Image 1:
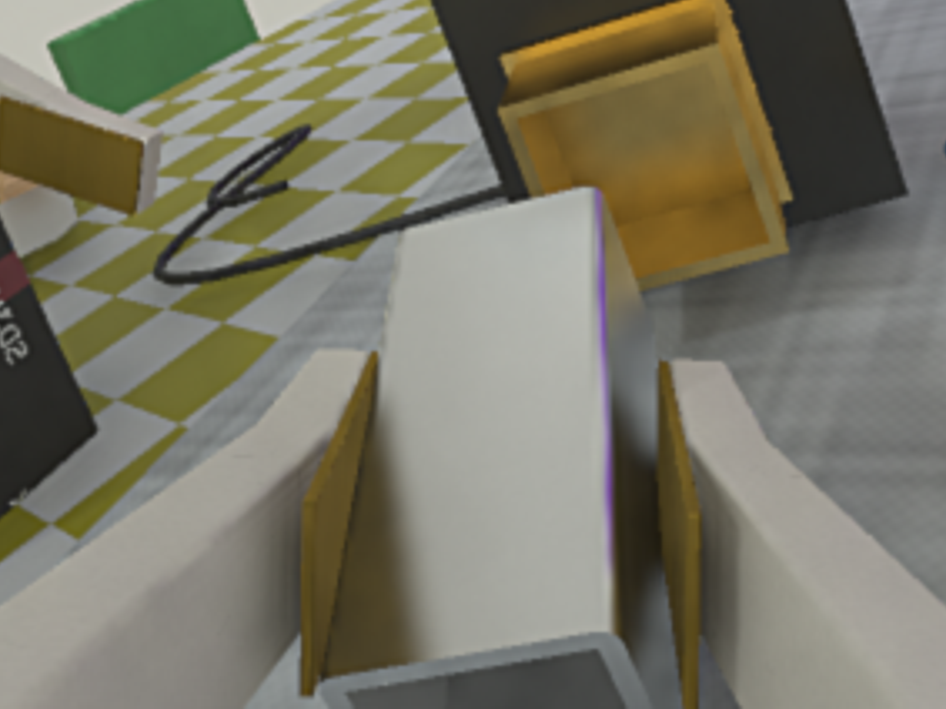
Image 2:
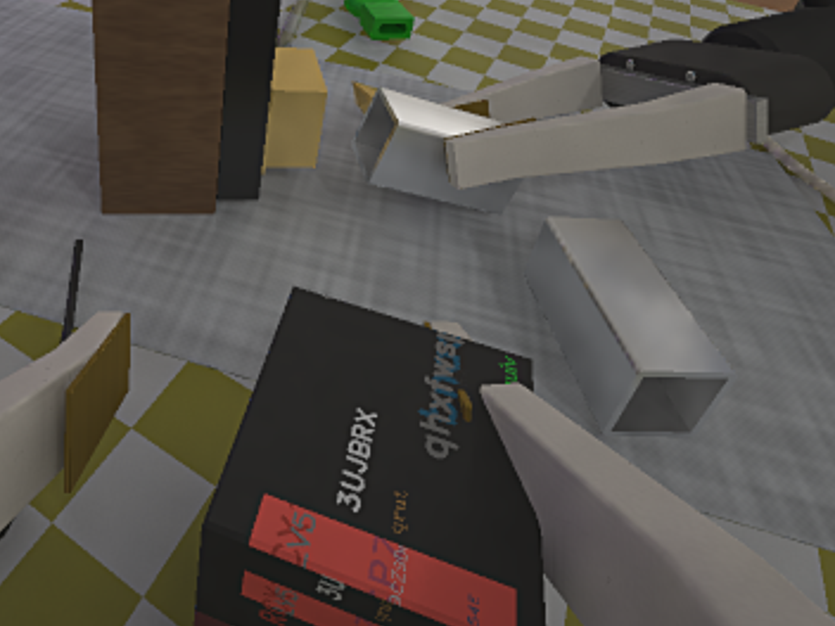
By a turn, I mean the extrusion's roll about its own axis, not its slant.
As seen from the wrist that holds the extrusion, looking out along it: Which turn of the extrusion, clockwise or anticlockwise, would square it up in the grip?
clockwise
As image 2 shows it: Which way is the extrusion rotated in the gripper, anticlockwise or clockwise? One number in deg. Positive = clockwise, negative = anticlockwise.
17.9
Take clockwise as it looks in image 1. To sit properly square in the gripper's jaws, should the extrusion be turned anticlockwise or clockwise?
clockwise
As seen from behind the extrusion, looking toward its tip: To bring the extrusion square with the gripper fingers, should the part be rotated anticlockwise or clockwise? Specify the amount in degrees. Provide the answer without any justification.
clockwise, 17.9°
